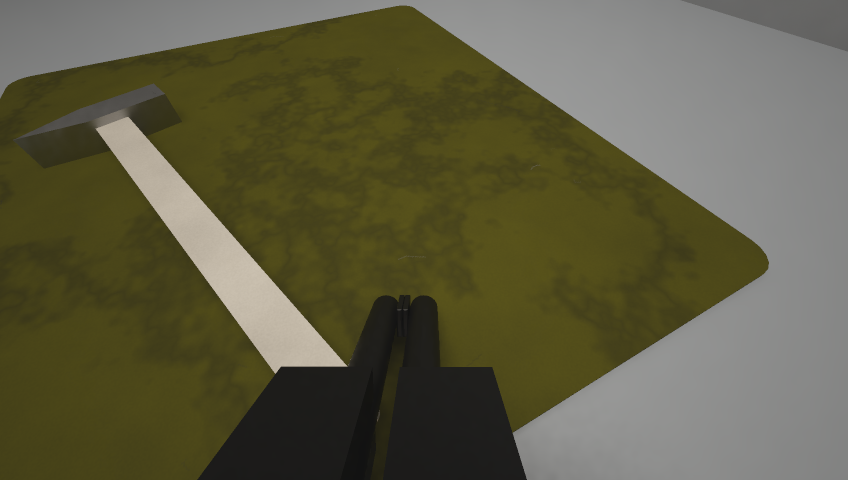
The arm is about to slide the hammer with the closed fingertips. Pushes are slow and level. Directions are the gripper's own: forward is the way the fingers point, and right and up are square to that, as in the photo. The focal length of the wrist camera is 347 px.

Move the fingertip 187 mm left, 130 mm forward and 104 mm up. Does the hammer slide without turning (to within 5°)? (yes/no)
no

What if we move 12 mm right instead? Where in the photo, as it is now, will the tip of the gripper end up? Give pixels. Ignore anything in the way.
[436, 306]

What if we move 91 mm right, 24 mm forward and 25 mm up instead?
[612, 233]
